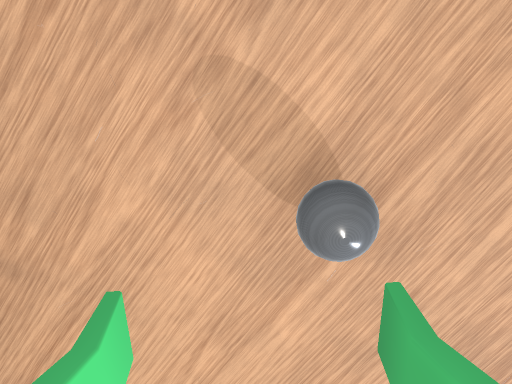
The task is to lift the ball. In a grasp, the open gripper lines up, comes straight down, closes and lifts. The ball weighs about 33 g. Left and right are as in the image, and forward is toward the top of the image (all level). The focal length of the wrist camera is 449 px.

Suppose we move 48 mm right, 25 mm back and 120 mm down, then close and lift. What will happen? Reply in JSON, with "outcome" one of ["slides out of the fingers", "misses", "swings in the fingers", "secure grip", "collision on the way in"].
{"outcome": "slides out of the fingers"}

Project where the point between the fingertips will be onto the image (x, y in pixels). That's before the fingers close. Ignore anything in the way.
(341, 204)

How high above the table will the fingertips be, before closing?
39 mm

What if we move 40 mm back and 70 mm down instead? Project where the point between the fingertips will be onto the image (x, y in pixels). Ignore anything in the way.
(251, 287)

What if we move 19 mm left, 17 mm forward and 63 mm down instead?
(199, 173)

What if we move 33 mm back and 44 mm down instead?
(252, 313)
